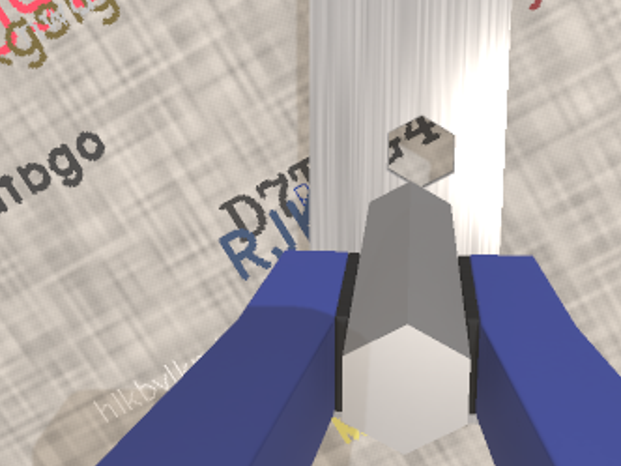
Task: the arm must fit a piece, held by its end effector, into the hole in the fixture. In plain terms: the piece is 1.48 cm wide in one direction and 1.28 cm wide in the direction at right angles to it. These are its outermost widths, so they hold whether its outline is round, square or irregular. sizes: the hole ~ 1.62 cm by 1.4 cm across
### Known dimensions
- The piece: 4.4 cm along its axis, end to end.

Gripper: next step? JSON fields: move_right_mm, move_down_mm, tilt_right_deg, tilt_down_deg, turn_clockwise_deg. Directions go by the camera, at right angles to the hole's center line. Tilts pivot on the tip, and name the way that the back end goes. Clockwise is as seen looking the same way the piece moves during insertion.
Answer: {"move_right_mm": 0.0, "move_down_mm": -0.4, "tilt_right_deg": -3, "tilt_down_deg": -2, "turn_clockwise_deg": 0}

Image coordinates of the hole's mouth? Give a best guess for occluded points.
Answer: (420, 153)

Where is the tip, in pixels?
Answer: (409, 225)

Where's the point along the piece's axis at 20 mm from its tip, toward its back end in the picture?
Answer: (408, 282)

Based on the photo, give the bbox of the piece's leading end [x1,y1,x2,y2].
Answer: [368, 183, 450, 266]

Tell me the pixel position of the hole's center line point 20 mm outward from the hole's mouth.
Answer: (416, 179)

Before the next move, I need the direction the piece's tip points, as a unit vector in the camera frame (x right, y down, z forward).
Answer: [0.00, -0.22, 0.98]

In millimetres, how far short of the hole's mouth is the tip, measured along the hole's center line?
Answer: Hard to tell from nearly end-on: roughly 33 to 50 mm. A side view would settle it.

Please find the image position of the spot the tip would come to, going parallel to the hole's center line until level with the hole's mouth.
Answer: (420, 154)

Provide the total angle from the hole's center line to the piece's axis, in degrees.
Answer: 3

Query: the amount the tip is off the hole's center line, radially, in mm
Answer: 0
